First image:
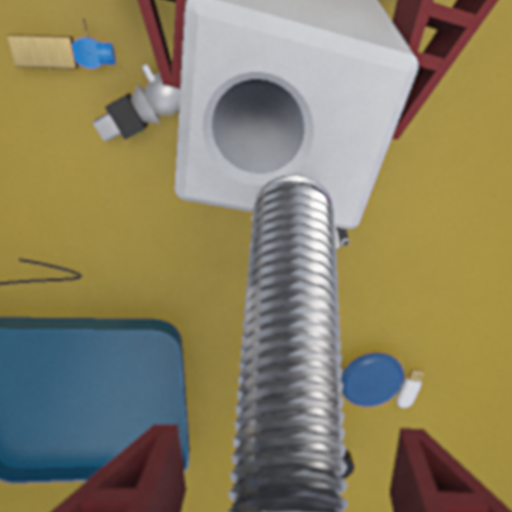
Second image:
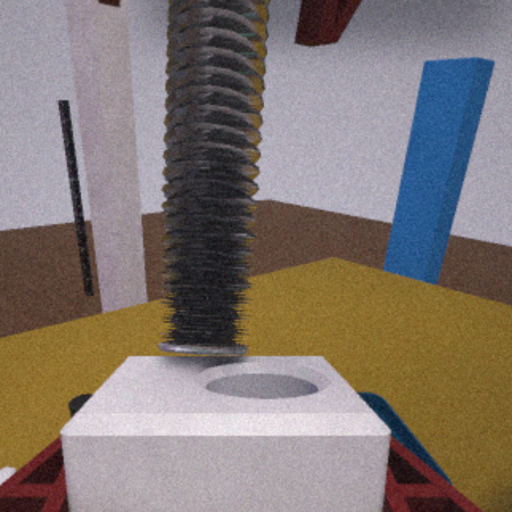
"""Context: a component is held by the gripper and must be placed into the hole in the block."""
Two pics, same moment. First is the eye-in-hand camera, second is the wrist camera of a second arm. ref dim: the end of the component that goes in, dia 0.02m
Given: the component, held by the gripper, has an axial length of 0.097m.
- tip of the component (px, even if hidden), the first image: (293, 207)
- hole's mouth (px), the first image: (258, 133)
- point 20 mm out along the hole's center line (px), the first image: (261, 180)
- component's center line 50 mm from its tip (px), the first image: (290, 382)
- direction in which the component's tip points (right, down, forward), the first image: [0.00, -0.85, 0.53]
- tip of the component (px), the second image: (203, 351)
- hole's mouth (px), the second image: (261, 378)
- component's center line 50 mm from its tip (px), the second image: (214, 100)
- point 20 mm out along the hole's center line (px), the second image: (264, 264)
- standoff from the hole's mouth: 2 mm
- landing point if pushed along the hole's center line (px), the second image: (203, 359)
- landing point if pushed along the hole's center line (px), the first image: (293, 204)
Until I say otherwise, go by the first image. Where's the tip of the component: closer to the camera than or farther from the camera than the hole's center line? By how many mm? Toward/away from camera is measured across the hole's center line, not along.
farther, 18 mm
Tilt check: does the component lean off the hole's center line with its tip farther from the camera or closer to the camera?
closer
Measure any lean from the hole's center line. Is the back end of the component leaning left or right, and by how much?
Left, 5.5°
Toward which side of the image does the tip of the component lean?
Right
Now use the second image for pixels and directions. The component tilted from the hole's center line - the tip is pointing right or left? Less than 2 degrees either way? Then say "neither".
left
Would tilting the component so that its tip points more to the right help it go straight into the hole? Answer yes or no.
yes
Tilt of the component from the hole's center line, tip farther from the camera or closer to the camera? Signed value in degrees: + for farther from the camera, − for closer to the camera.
-8.9
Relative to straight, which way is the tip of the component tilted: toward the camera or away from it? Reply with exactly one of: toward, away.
toward
